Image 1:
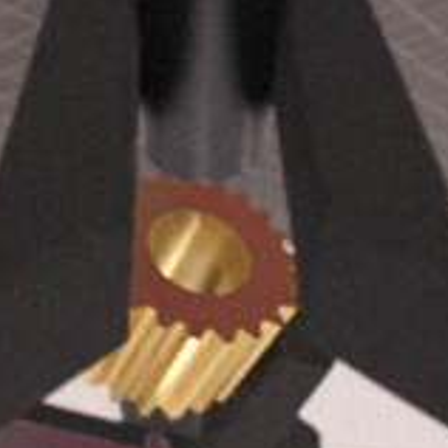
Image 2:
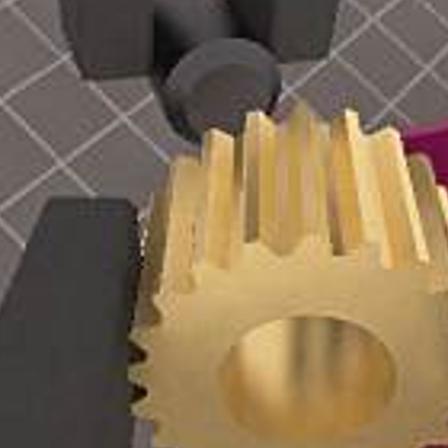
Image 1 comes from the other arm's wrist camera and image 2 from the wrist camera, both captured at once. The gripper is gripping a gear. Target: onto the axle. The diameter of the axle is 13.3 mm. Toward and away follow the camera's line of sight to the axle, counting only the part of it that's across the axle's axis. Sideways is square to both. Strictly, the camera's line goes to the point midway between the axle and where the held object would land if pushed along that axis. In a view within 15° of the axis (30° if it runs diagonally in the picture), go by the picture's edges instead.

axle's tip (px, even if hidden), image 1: (203, 149)
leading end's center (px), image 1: (200, 251)
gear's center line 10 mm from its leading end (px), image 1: (173, 296)
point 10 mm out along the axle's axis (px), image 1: (201, 210)
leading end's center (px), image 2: (299, 240)
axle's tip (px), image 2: (228, 103)
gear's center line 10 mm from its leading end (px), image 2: (303, 311)
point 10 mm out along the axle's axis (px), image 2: (259, 153)
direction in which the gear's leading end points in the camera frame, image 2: [0.03, -0.44, 0.90]
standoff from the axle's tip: 20.9 mm
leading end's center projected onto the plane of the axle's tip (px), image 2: (229, 123)
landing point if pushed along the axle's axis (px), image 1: (205, 132)
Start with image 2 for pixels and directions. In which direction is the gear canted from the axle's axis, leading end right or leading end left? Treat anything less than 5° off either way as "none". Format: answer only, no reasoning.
right
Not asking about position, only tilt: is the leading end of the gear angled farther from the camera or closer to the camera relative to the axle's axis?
farther
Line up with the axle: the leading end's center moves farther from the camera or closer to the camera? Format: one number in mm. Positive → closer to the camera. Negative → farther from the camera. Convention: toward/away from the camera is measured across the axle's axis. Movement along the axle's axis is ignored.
2.4
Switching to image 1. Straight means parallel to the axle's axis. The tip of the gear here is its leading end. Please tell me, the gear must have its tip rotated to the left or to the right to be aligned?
To the left.
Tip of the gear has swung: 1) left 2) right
2
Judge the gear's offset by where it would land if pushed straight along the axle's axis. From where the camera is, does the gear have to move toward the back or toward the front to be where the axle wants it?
front
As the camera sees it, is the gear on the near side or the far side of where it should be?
the far side
